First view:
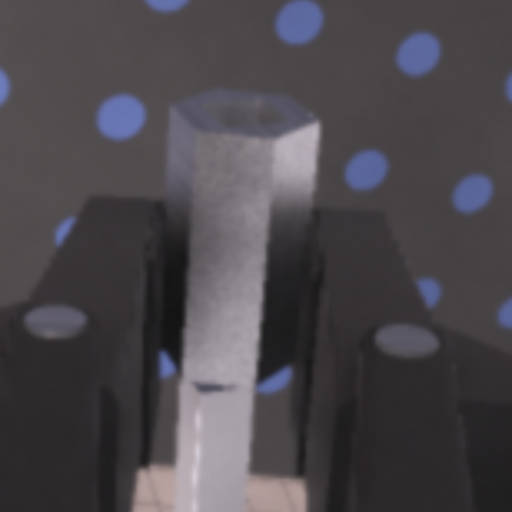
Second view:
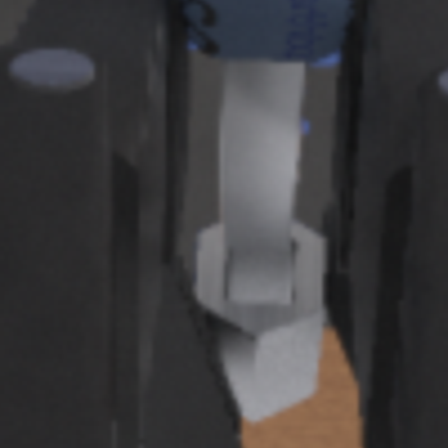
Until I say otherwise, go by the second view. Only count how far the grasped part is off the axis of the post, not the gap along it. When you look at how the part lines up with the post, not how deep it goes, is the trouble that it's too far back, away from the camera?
No

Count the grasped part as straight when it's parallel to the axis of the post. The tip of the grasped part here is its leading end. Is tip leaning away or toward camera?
away

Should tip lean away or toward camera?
toward
